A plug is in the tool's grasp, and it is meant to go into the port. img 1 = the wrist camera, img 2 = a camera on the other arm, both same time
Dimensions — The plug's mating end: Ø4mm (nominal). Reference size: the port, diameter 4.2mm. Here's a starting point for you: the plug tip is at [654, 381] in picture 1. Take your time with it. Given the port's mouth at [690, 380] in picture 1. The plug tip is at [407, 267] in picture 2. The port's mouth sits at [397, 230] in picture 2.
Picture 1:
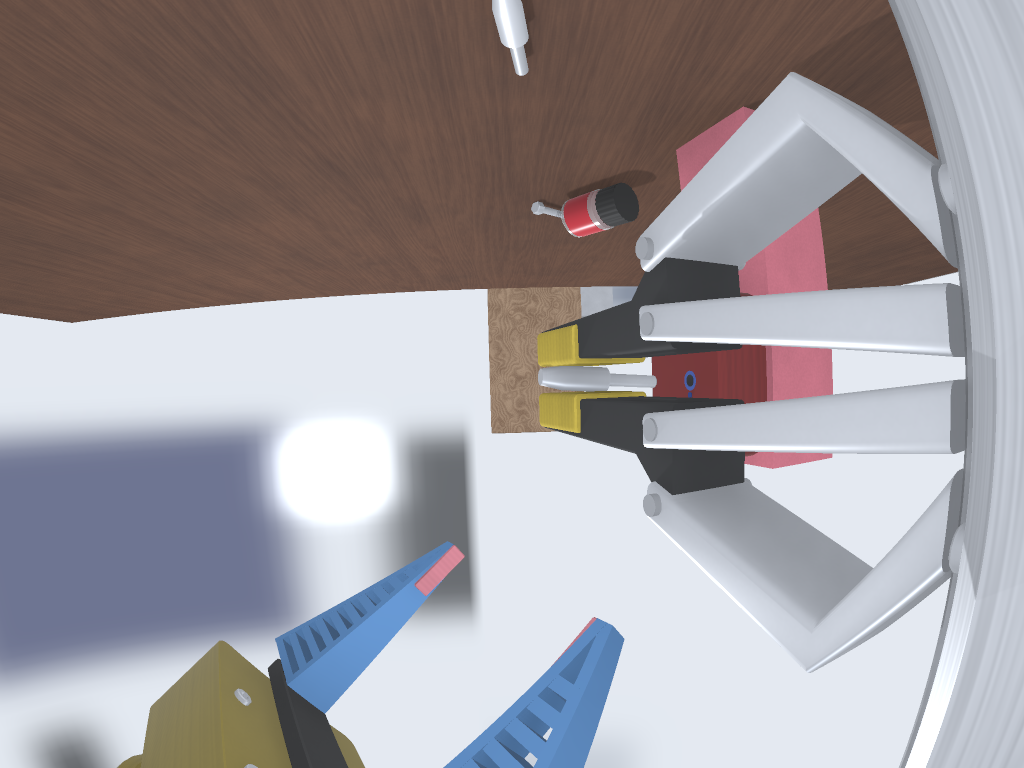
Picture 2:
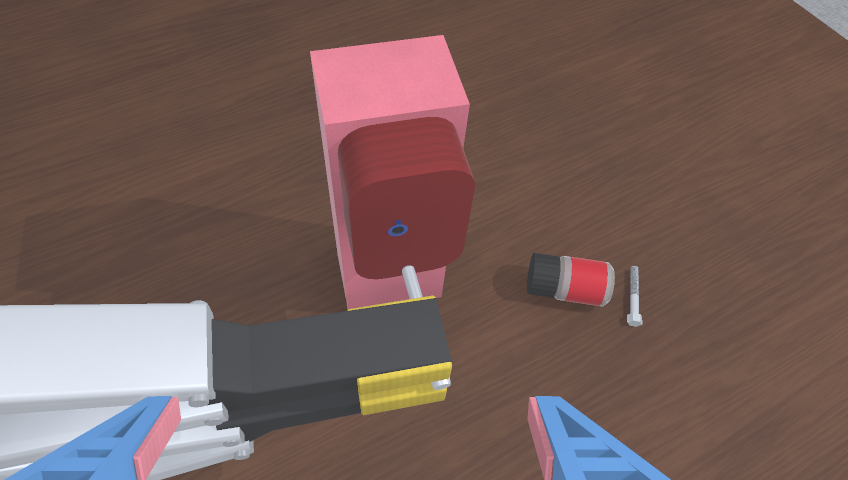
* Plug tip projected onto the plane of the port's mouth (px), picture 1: [690, 380]
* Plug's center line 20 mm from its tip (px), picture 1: [599, 379]

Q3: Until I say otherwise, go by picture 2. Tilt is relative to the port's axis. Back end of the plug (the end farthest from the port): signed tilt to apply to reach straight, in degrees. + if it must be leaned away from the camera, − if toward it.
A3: -4°

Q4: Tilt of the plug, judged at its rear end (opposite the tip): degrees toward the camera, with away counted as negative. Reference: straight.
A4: -4°
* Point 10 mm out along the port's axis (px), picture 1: [666, 381]
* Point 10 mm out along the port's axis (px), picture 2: [404, 255]

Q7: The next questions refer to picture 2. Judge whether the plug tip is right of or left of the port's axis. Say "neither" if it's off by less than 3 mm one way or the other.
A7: neither

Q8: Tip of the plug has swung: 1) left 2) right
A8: 1

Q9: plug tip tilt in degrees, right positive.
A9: -2
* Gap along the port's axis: 14 mm
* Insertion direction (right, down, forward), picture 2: [-0.22, -0.82, 0.53]
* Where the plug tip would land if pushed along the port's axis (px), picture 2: [397, 230]

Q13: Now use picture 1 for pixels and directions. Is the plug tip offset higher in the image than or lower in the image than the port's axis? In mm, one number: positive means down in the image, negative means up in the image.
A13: 0
